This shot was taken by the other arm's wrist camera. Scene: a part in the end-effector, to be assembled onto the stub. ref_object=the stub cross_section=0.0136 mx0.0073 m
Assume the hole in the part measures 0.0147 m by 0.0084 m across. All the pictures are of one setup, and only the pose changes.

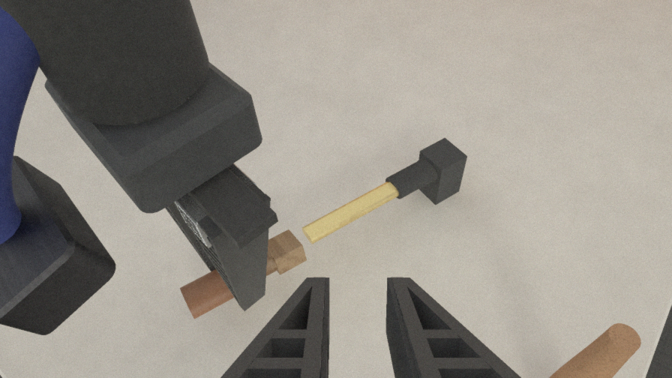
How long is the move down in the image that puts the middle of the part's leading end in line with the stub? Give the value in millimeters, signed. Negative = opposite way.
-2.0
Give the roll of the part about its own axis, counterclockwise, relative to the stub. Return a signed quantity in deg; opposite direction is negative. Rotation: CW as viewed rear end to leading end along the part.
14
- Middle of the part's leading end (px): (297, 244)
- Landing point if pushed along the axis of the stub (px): (309, 238)

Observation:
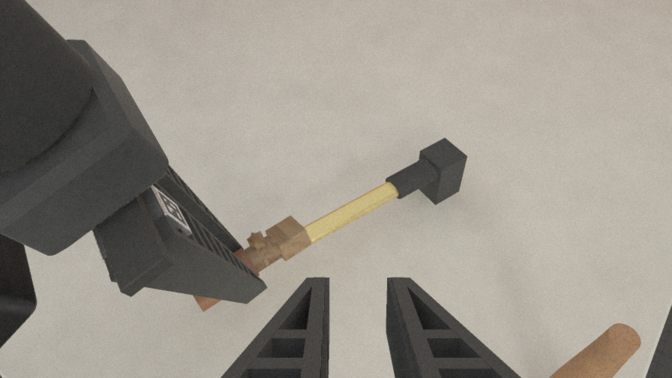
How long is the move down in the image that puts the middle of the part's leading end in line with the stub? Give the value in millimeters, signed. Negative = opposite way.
5.2
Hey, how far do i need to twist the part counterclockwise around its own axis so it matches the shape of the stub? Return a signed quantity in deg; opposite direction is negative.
-16
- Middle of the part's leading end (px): (301, 229)
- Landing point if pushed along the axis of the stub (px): (305, 227)

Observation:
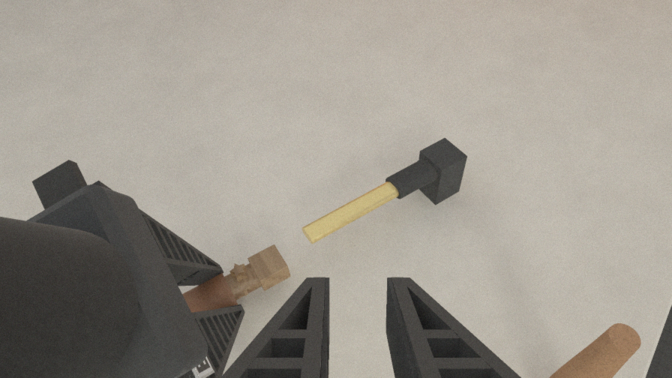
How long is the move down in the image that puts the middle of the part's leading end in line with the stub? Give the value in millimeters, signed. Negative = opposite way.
-6.1
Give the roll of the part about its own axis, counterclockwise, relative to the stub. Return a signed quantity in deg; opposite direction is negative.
0
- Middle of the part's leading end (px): (282, 260)
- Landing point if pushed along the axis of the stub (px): (308, 245)

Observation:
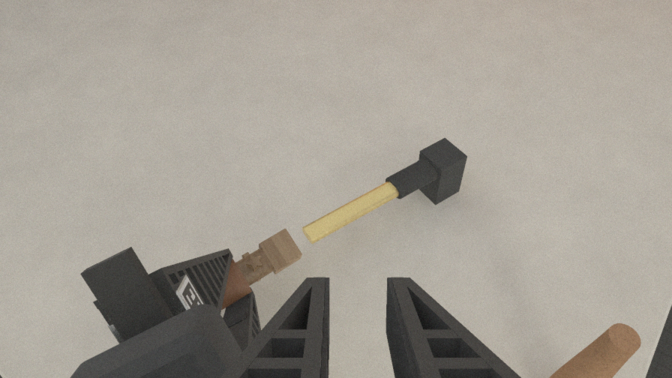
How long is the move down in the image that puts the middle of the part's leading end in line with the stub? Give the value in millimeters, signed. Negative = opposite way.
-0.1
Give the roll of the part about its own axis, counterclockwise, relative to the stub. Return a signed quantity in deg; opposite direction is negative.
-23
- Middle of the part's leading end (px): (293, 243)
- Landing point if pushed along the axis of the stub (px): (307, 235)

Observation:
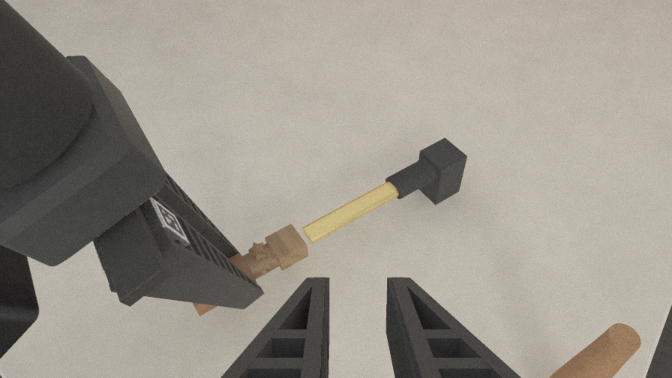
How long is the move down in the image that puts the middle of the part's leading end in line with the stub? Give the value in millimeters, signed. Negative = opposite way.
0.0
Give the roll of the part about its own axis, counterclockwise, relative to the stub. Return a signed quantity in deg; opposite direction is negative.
0
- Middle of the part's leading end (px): (300, 239)
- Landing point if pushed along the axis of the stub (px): (307, 235)
